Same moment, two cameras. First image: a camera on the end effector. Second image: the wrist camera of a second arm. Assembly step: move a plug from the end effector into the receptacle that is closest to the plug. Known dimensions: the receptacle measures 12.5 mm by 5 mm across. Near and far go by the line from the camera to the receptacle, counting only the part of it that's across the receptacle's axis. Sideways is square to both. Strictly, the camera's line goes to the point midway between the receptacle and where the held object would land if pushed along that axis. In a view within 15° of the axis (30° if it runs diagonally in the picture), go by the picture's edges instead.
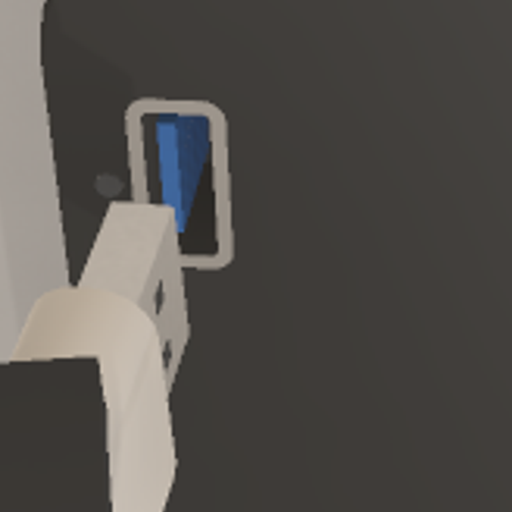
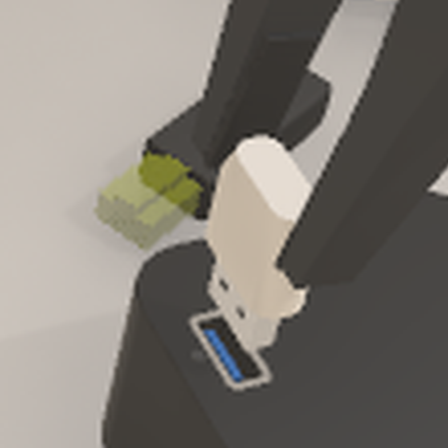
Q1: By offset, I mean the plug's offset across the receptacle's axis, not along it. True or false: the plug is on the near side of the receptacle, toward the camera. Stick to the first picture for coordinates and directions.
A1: False

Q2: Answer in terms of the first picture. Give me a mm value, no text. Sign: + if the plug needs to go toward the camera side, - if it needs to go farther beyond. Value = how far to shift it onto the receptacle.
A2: 1.0

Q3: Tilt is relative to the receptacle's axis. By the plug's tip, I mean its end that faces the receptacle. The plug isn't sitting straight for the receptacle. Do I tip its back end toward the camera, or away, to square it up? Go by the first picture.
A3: Toward

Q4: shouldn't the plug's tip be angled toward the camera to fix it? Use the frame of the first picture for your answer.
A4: no

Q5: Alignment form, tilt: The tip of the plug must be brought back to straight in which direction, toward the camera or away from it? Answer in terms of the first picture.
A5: The tip must be brought back 5° away from the camera.

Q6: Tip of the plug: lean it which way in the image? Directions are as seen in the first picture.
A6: Left
